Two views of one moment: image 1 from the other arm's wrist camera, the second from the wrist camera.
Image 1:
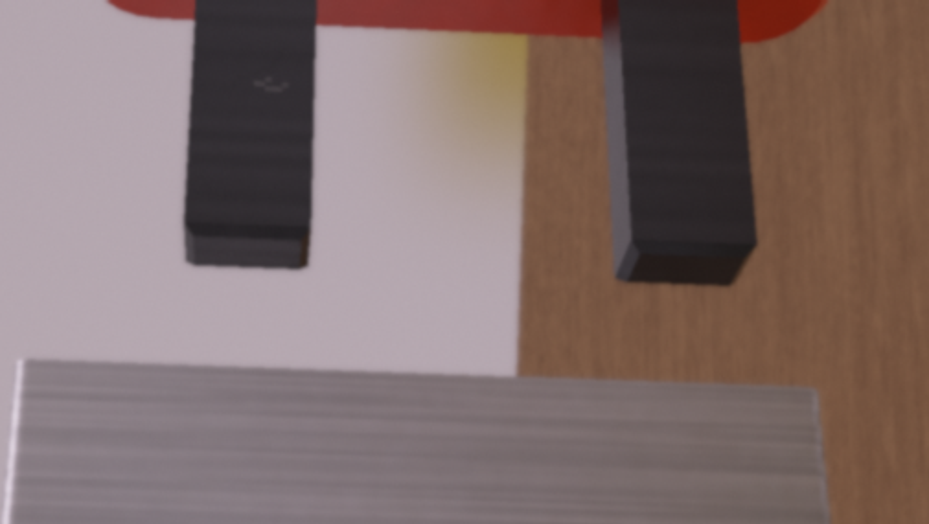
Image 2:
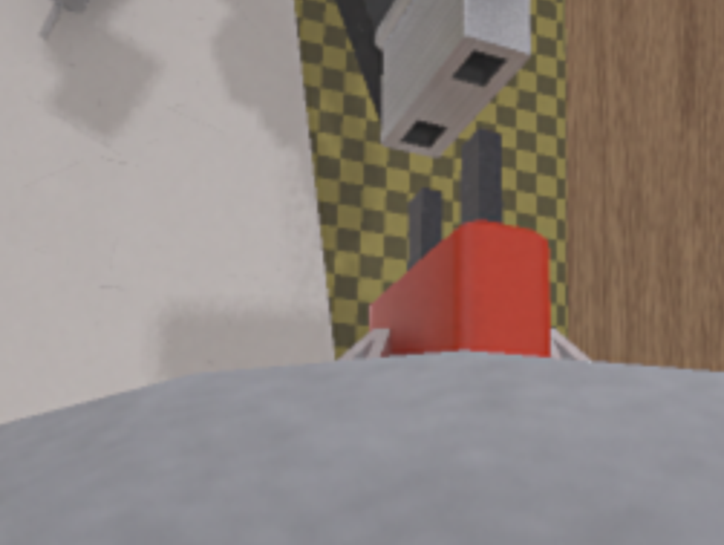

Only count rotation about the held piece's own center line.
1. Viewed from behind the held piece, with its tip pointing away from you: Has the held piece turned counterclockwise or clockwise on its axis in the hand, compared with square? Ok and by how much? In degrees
25° clockwise
